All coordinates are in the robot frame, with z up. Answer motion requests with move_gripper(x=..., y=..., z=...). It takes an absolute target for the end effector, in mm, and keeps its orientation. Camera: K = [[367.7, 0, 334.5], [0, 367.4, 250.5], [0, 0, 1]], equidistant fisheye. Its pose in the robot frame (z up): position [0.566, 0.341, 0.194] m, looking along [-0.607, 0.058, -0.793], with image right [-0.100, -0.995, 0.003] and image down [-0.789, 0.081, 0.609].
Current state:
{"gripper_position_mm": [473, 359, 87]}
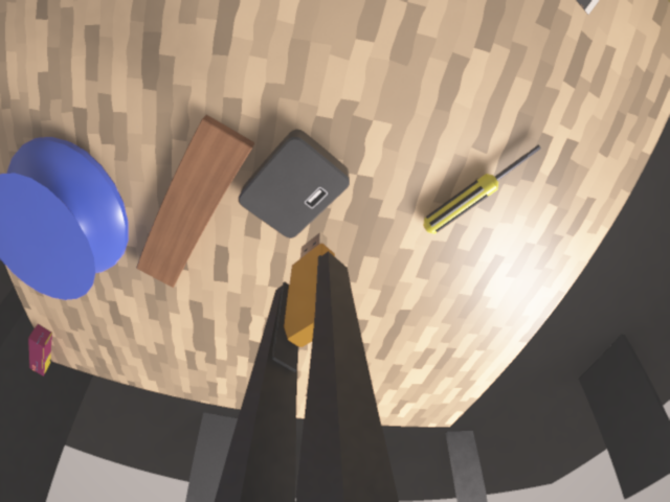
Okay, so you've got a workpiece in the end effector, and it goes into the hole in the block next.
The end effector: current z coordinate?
87
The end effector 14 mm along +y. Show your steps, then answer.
Now at [473, 359, 87]
Move by [0, 14, 0]
x: 473 + 0 = 473
y: 359 + 14 = 373
z: 87 + 0 = 87
Answer: move_gripper(x=473, y=373, z=87)
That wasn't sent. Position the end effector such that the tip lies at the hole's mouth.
move_gripper(x=468, y=361, z=37)
